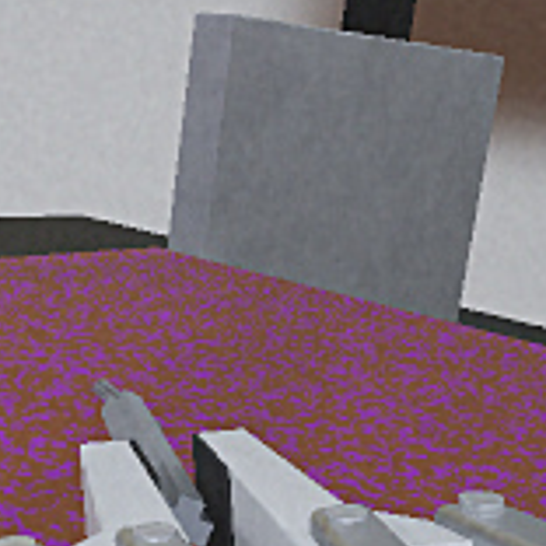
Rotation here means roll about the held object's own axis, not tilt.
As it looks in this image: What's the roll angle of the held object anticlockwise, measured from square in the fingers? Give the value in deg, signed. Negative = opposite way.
-27
